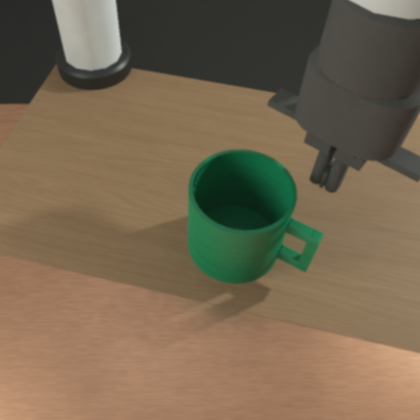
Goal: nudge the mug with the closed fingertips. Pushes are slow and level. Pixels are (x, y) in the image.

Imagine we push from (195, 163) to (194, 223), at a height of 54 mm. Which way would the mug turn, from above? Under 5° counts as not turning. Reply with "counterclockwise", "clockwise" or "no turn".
counterclockwise
